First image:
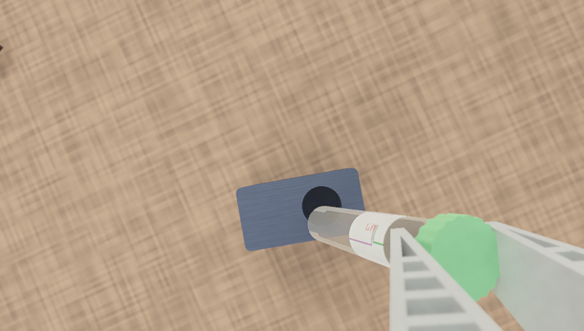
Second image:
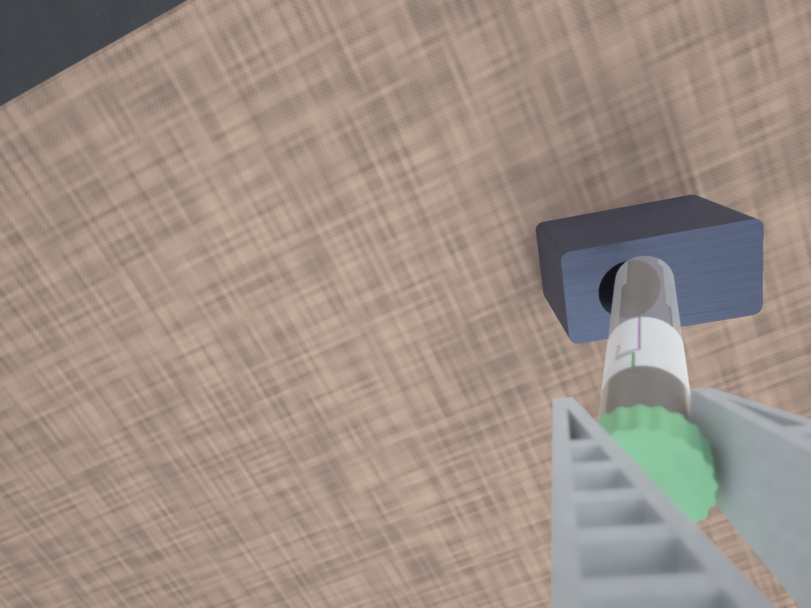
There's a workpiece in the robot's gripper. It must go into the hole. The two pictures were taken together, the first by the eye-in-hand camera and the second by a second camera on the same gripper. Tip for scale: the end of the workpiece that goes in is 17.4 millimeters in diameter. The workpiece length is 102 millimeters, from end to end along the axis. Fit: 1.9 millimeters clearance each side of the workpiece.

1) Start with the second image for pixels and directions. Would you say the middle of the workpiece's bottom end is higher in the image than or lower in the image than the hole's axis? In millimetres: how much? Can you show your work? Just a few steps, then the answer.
Leading end at [644, 280], hole at [629, 289]
Gap along the axis ≈ 13.3 mm
Pushed straight in, it lands at [630, 268]
Its miss has a component of 21.2 px toward the top of the picture
Scale that way ≈ 2.81 px/mm
Offset = 21.2 / 2.81 = 7.5 mm
So: higher, 7.5 mm
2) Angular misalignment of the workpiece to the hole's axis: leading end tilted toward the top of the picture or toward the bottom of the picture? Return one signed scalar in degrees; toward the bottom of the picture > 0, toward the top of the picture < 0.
-3
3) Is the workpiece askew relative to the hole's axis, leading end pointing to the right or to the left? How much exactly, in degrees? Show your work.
Leading end at [644, 280]
50 mm back along its center line: [644, 348]
If it were straight, that would be at [718, 345]
The difference has a component of 67.8 px to the left
At about 4.18 px/mm, that's 67.8 / 4.18 = 16.2 mm
Its back end leans asin(16.2 / 50) = 19° that way, so its leading end points to the right
So: right, 19°
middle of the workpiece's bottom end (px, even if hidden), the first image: [323, 223]
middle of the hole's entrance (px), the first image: [321, 205]
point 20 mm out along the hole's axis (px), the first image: [322, 209]
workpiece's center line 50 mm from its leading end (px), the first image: [369, 234]
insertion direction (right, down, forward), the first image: [0.06, 0.01, 1.00]
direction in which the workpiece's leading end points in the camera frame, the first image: [-0.27, 0.06, 0.96]
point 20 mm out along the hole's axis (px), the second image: [650, 310]
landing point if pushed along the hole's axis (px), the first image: [323, 220]
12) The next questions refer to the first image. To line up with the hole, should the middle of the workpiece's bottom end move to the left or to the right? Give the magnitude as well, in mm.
left, 0.7 mm
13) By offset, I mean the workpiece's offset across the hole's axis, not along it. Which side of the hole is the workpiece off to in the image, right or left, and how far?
Right, 0.7 mm
